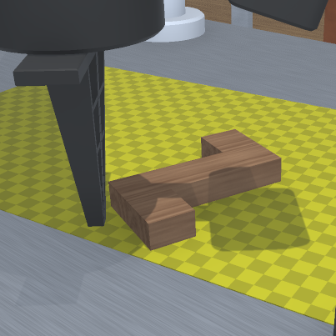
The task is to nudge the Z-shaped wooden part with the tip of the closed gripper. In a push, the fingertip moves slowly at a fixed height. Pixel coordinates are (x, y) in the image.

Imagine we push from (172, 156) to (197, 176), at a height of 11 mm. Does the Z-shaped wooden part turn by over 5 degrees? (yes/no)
no
